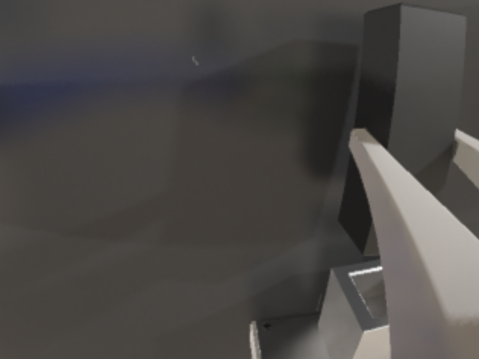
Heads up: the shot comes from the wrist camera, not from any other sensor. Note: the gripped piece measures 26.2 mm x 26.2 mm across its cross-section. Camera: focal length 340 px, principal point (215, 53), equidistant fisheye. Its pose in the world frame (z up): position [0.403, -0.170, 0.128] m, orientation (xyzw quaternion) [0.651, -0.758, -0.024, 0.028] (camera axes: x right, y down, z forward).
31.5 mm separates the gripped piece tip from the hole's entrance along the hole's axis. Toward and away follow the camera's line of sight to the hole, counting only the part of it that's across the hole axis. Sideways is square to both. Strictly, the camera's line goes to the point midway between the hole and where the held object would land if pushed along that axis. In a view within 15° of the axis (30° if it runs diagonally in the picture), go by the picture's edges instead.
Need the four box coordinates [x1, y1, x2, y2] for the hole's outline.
[350, 262, 433, 316]
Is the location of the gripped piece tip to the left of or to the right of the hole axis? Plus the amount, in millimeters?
Left, 10 mm
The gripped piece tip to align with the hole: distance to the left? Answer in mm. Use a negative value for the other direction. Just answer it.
-10
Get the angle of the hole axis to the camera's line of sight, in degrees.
49°
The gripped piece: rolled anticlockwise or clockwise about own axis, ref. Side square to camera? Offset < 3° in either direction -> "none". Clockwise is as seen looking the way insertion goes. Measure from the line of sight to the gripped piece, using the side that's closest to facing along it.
Anticlockwise
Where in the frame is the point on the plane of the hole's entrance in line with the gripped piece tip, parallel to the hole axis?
(364, 296)
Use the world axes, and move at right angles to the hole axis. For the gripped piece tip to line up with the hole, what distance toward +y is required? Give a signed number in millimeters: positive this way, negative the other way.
-13
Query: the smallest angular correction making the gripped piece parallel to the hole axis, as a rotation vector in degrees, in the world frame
[-1, -3, 5]
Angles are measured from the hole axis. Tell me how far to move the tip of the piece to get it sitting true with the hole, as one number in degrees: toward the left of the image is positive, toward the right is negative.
-2°
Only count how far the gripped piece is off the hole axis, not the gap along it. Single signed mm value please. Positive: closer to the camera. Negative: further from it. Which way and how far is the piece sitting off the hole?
9
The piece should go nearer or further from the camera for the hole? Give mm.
Further, 9 mm.
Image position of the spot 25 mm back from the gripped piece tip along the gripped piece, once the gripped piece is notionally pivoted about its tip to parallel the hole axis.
(392, 176)
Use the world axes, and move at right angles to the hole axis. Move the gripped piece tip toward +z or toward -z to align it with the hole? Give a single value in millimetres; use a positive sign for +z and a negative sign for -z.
-2
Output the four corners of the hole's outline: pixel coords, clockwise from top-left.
(350, 274), (404, 262), (433, 298), (373, 316)
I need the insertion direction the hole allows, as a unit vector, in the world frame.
[-0.99, 0.15, 0.00]
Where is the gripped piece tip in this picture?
(380, 236)
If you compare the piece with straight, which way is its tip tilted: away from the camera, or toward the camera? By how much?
Toward the camera, 5 degrees
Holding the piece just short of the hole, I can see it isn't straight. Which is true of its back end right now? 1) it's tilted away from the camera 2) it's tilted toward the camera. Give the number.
1
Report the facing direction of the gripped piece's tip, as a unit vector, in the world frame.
[-0.97, 0.23, 0.06]
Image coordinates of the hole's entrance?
(391, 287)
